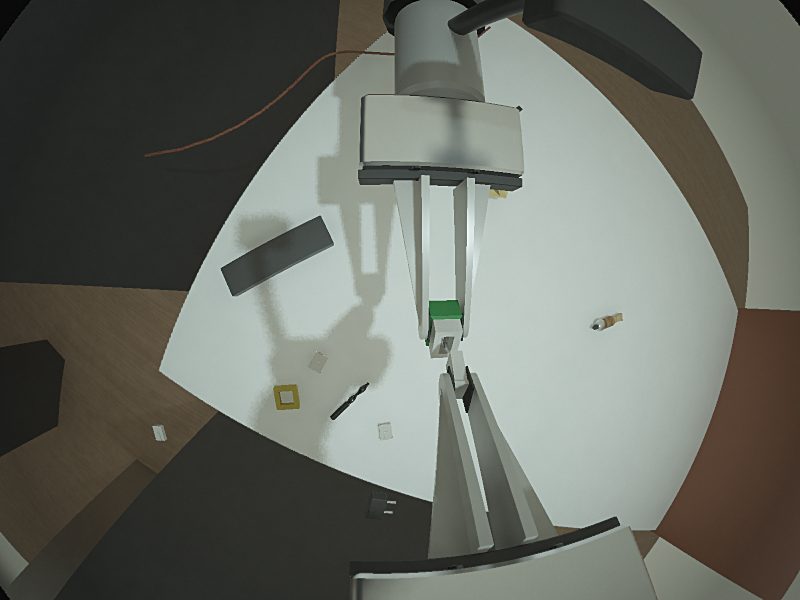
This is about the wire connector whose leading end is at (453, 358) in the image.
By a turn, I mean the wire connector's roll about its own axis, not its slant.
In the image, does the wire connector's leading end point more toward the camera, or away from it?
Away
